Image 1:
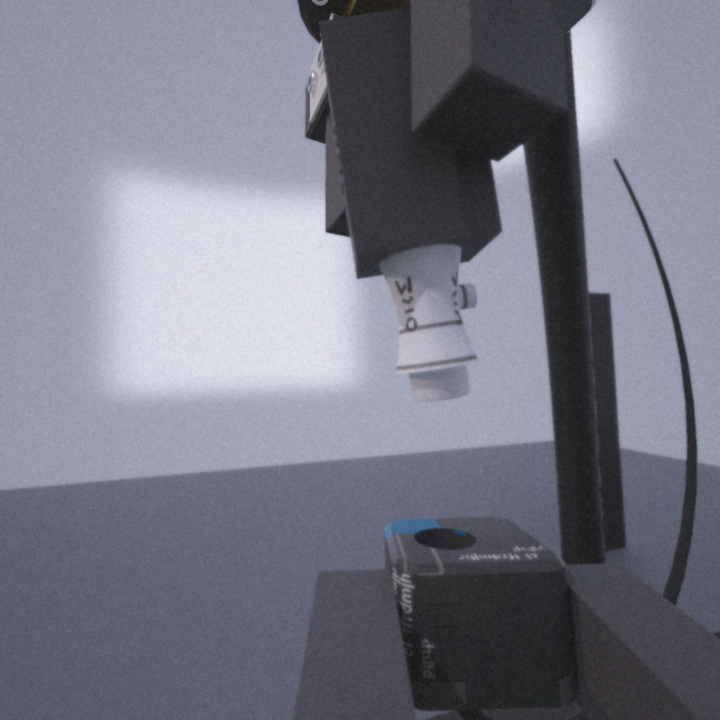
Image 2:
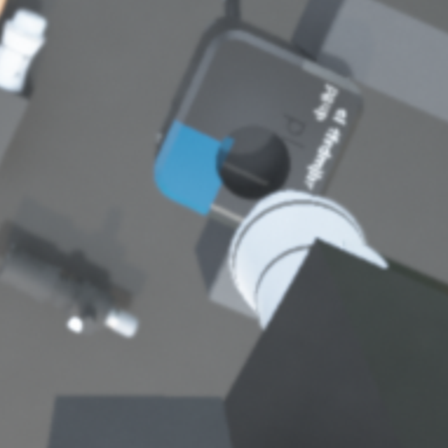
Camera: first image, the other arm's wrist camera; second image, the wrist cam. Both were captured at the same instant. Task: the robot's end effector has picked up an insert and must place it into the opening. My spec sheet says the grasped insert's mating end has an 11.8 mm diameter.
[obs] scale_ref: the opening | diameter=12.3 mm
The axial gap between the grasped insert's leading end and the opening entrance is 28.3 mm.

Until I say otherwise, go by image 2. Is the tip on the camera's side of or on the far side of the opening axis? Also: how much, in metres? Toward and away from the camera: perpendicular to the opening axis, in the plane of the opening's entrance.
Far side, 0.0014 m
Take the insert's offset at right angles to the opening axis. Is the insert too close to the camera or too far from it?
Too far
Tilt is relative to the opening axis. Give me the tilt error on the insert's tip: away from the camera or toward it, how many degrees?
Toward the camera, 10.7°
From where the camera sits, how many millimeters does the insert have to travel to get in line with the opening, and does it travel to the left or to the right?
1.7 mm, to the left
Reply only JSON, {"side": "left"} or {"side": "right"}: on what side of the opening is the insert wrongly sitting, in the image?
{"side": "right"}
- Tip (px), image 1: [441, 396]
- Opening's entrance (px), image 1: [444, 538]
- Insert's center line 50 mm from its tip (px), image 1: [403, 157]
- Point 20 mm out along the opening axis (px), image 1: [440, 437]
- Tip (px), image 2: [288, 231]
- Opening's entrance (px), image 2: [253, 163]
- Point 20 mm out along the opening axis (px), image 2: [266, 203]
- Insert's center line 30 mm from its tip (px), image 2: [347, 398]
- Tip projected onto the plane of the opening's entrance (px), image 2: [265, 167]
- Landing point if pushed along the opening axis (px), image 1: [448, 541]
